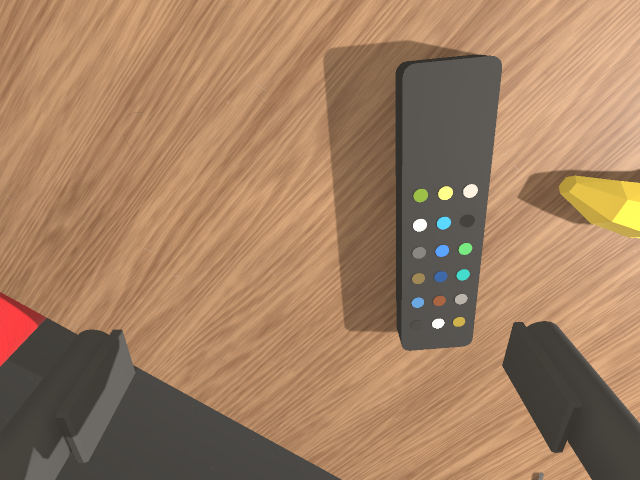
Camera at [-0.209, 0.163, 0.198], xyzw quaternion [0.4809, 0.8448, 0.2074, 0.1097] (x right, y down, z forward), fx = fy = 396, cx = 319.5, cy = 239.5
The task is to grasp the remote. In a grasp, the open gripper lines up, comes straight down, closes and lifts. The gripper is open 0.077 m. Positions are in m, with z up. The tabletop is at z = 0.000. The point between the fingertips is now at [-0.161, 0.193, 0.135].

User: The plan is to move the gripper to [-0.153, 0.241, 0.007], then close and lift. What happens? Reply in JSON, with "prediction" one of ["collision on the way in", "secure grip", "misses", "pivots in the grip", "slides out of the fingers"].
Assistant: {"prediction": "collision on the way in"}

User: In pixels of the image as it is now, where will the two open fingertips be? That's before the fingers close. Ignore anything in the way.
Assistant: [313, 224] and [458, 222]

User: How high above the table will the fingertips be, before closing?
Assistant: 0.007 m
